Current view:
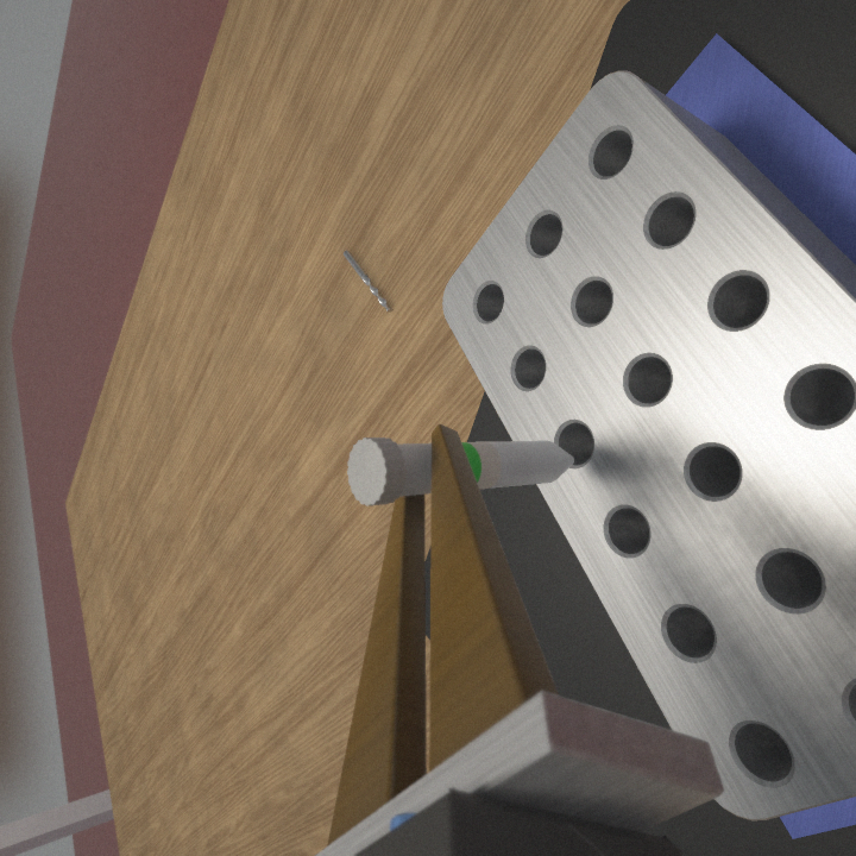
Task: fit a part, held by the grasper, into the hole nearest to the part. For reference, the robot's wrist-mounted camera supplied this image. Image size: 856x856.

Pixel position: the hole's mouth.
(573, 444)
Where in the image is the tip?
(570, 460)
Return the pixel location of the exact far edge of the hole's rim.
(556, 444)
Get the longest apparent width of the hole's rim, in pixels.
43 px
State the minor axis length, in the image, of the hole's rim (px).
35 px
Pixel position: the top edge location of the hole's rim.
(572, 422)
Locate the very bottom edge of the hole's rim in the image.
(574, 465)
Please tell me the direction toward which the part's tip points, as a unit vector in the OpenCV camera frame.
[0.76, 0.00, 0.65]
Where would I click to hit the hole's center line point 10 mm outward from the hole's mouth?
(553, 444)
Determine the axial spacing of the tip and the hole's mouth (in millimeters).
7.8 mm
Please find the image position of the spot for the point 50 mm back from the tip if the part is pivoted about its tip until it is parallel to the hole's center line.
(446, 465)
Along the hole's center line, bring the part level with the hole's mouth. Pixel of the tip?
(585, 459)
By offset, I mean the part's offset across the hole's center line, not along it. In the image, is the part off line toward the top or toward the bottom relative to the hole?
Toward the bottom
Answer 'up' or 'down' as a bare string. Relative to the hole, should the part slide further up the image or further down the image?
up
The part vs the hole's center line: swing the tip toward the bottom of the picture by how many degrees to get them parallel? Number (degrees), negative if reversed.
0
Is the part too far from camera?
No
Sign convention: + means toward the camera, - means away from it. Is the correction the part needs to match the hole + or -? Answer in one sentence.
The correction is -.
